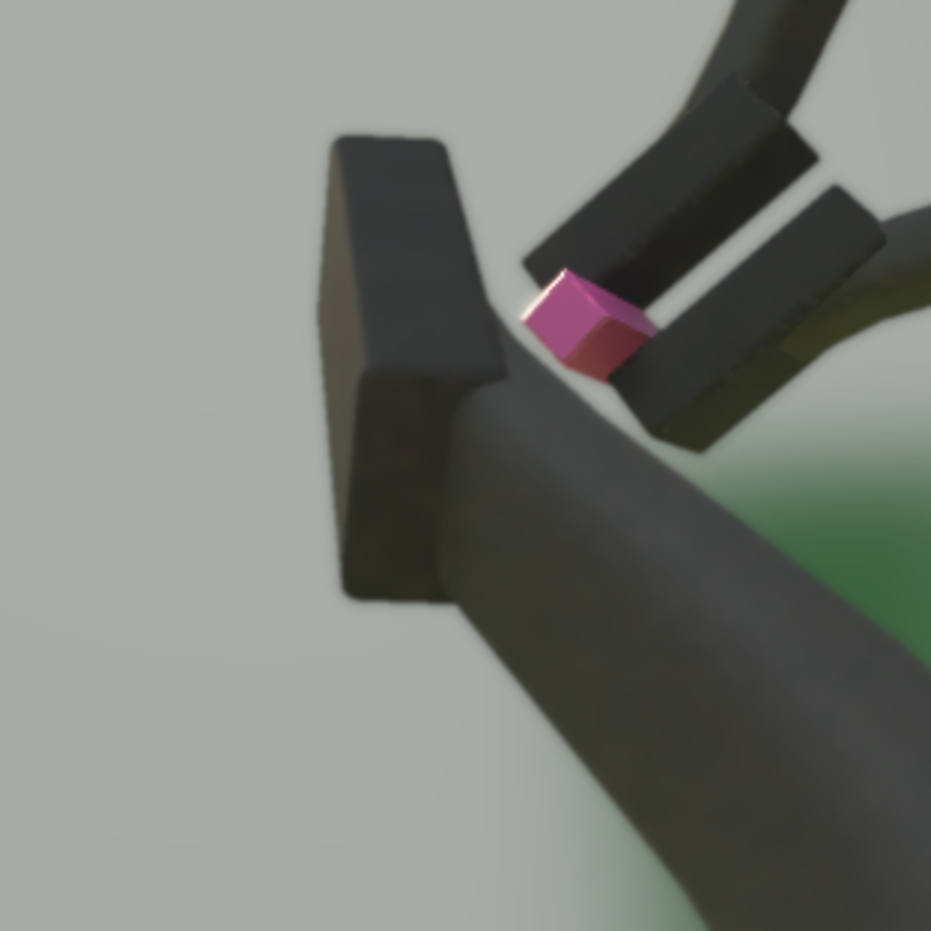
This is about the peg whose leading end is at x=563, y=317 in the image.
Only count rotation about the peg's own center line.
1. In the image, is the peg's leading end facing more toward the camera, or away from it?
toward
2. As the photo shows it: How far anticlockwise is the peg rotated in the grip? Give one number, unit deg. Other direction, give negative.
6.7
